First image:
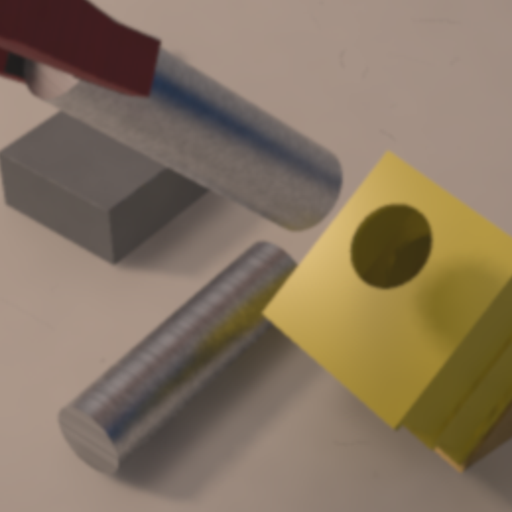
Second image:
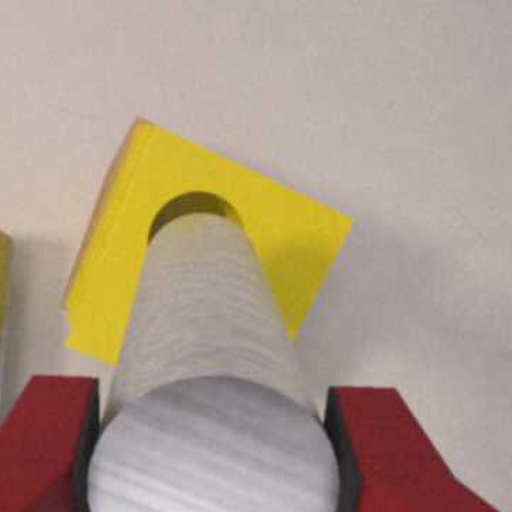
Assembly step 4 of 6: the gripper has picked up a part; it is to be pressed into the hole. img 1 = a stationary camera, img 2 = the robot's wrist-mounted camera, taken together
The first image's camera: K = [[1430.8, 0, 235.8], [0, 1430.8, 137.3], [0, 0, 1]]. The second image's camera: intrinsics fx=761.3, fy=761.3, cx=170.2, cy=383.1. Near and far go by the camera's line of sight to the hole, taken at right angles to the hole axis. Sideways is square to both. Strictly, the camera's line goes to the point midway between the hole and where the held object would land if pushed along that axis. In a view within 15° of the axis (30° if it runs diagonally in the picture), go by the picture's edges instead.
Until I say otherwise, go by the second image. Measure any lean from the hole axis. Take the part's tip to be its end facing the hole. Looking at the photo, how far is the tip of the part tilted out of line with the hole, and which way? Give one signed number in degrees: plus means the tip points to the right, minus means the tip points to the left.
9°
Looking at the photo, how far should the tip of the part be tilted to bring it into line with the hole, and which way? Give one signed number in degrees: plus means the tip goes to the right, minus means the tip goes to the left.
-9°
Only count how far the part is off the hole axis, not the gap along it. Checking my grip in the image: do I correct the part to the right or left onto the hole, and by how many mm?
Right, 6.7 mm
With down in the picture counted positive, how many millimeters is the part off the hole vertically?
-0.6 mm
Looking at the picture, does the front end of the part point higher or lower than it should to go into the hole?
higher
